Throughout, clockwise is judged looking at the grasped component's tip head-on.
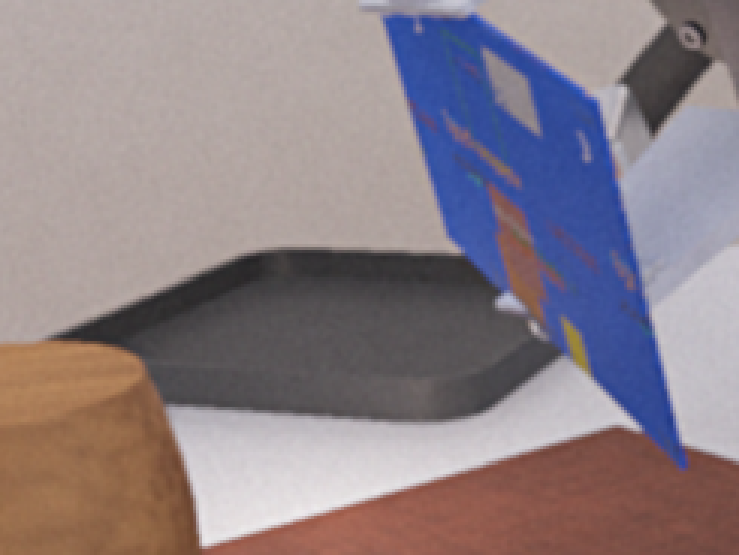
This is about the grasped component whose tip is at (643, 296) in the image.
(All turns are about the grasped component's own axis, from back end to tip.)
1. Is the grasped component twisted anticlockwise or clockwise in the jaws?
clockwise
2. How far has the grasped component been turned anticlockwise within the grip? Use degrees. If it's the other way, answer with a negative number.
-7
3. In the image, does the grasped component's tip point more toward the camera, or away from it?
toward
